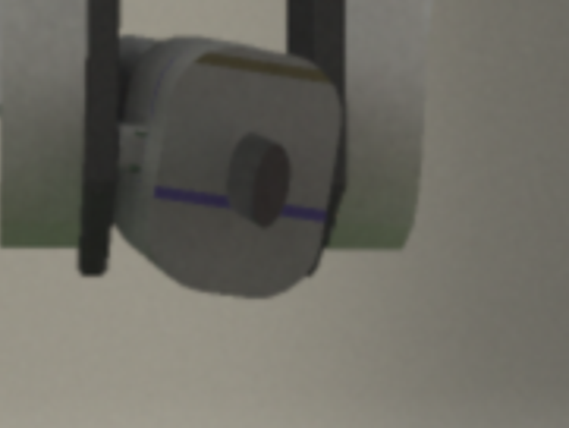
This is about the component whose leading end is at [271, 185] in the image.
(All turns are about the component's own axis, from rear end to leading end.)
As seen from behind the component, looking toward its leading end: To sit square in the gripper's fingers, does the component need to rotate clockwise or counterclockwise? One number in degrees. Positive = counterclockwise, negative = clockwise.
-8.1
